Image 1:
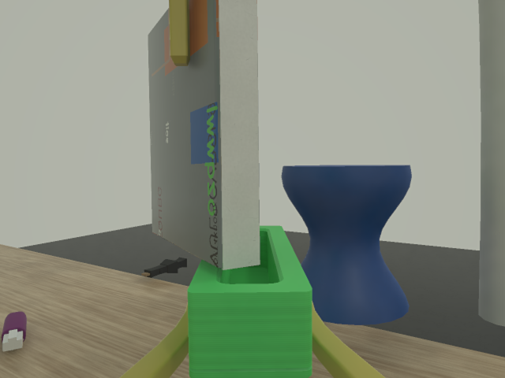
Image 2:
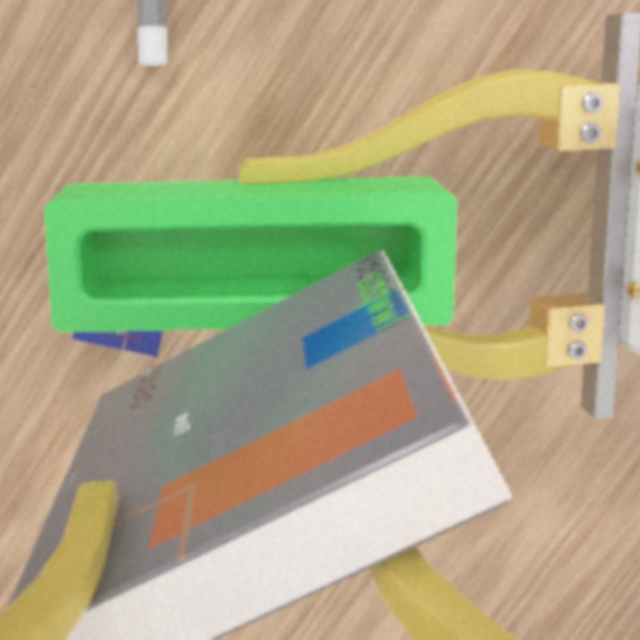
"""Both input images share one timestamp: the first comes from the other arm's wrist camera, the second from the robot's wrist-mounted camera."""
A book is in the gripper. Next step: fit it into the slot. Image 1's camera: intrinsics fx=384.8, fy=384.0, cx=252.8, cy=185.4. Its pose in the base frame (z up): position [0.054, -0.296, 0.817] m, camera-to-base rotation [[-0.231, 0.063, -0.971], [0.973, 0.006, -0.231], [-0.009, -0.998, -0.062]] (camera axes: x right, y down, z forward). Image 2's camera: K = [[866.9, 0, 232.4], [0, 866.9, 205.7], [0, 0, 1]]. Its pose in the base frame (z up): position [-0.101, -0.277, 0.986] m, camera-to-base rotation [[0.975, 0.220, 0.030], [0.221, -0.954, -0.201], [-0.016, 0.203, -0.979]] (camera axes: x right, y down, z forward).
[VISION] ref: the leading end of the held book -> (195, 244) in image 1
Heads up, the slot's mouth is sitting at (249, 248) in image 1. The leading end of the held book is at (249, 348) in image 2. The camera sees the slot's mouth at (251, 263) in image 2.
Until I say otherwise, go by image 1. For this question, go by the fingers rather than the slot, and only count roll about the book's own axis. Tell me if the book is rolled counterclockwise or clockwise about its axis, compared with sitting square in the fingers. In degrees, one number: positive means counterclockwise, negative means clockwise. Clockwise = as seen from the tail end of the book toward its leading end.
28.1
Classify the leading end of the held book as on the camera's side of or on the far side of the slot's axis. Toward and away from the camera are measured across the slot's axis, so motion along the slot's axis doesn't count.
Far side
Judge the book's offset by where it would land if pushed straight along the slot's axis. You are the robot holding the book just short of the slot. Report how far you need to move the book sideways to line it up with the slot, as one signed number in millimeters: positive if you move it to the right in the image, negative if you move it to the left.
+20.9 mm
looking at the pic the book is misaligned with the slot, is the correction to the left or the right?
to the right
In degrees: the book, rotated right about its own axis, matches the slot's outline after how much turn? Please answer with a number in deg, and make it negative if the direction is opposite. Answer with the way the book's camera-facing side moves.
-28.1
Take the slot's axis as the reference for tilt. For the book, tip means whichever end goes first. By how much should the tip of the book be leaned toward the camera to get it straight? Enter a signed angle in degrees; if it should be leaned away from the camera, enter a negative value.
-1.7°
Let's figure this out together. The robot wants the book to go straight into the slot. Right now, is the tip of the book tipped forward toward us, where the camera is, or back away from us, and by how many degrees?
Forward toward us, 1.7 degrees.
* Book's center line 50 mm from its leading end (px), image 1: (192, 114)
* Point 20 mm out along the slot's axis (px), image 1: (249, 196)
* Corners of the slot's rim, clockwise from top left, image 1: (231, 228), (266, 228), (280, 282), (218, 283)
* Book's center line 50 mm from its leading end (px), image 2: (244, 445)
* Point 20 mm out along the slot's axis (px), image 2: (252, 288)
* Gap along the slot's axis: 1.3 mm
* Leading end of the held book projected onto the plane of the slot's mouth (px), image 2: (249, 346)
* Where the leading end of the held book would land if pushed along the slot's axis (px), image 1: (195, 248)
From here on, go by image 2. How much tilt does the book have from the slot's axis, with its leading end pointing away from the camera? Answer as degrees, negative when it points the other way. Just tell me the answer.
-0.1
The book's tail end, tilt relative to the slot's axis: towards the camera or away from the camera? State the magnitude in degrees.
Away, 0.1 degrees
